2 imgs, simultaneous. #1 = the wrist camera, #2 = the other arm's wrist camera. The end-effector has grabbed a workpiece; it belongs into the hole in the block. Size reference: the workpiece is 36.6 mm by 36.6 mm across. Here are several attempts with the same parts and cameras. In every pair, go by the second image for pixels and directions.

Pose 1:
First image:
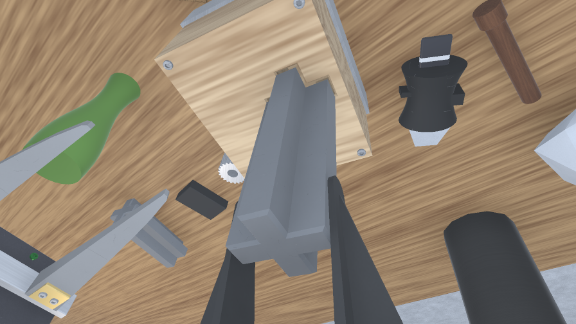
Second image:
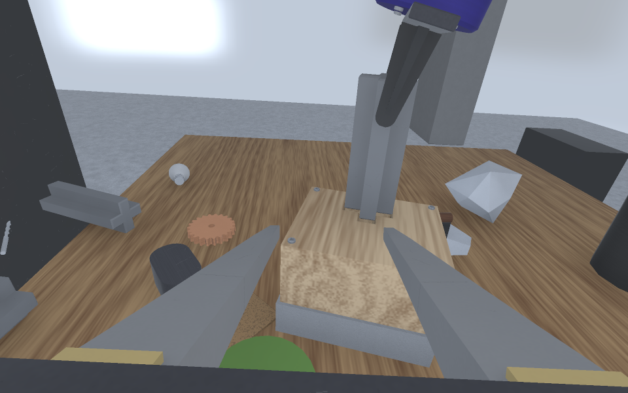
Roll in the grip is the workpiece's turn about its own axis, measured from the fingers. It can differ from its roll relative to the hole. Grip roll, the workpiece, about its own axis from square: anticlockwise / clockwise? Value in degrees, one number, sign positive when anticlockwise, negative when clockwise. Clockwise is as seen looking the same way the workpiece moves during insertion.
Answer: 0
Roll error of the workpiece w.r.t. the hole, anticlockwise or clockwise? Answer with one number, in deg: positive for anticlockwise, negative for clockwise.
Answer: 0
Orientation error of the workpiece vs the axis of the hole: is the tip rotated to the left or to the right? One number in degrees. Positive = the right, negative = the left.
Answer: 1
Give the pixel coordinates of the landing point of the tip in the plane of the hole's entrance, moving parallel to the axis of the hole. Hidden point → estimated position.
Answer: (368, 209)

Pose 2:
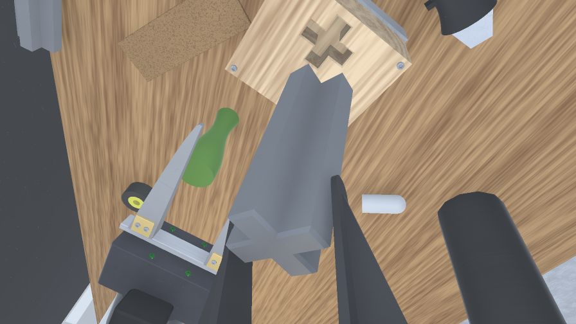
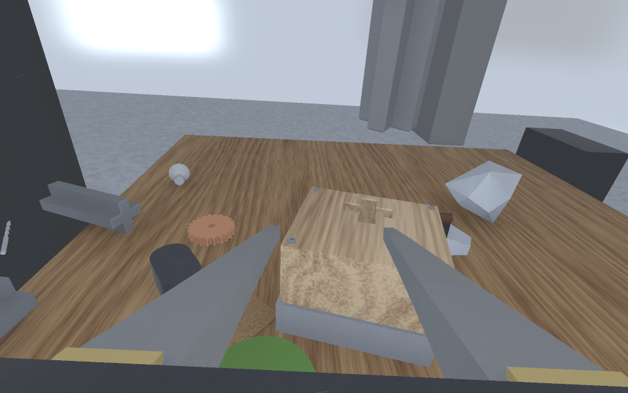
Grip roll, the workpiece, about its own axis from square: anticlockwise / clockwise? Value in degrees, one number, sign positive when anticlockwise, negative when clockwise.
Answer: 10
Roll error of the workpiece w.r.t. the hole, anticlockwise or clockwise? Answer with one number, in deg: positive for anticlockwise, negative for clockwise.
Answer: -21
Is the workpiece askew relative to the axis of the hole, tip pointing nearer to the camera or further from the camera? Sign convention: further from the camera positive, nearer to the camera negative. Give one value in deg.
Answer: 6
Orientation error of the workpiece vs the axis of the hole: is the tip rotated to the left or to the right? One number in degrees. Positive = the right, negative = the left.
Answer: 0
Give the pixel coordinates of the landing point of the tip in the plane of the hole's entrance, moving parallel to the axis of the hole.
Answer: (370, 212)

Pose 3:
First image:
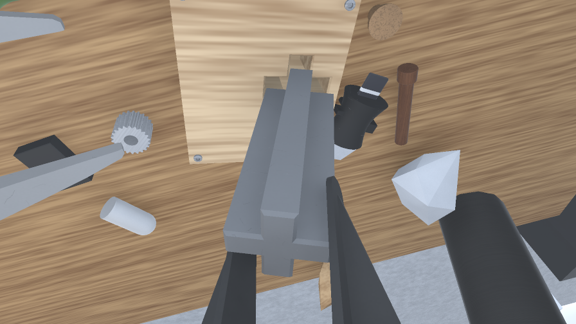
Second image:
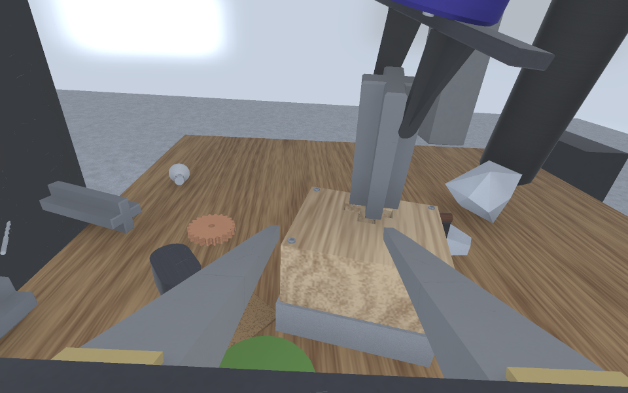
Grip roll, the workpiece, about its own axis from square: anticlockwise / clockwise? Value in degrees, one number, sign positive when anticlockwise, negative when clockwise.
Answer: -28
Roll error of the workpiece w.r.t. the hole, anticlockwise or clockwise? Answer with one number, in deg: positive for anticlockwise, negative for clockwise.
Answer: 4
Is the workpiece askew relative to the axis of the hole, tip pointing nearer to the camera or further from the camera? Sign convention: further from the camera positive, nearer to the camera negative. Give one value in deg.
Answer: 17
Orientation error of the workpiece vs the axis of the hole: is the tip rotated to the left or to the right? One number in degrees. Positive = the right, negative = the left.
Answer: 0
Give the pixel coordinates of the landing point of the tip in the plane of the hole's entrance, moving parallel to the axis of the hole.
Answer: (371, 210)
